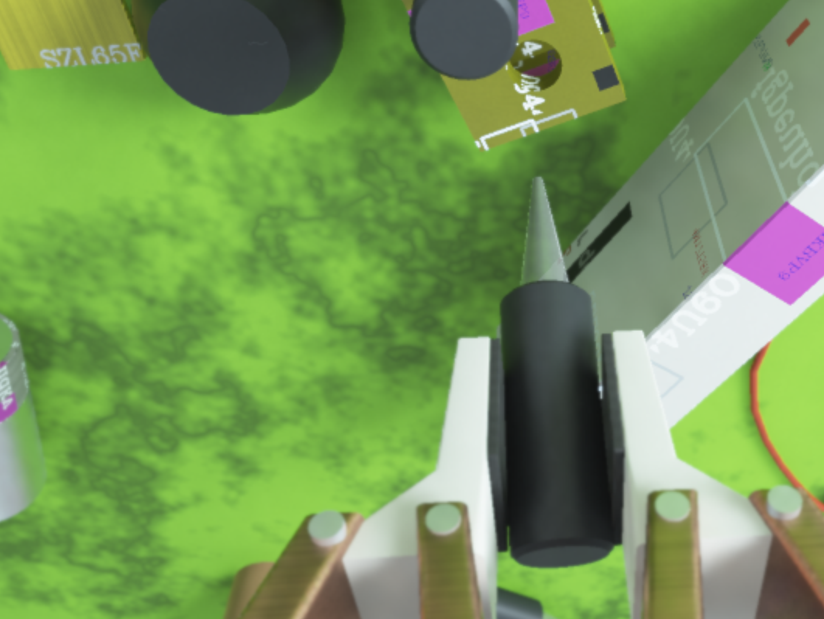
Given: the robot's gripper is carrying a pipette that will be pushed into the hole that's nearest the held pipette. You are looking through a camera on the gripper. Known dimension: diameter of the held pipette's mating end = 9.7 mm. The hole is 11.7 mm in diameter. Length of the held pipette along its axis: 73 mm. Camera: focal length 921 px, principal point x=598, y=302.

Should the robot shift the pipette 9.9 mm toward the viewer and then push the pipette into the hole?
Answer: Not yet. Swing the pipette's rear end 21° toward the viewer, pivoting on its leading end. Then make that move, and guide it straight in.
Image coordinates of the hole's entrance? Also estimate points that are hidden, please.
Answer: x=534, y=65
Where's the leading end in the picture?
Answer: x=537, y=179
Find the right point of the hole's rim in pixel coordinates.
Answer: x=562, y=65
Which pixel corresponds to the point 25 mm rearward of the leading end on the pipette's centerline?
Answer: x=545, y=292
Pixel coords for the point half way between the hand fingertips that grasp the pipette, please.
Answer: x=553, y=385
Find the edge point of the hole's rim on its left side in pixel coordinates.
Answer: x=506, y=66
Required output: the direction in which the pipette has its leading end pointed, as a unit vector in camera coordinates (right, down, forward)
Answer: [-0.09, -0.88, 0.47]
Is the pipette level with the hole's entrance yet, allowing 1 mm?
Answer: No
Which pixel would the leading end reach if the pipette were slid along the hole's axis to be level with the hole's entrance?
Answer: x=535, y=108
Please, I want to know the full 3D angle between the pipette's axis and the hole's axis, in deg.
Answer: 21°
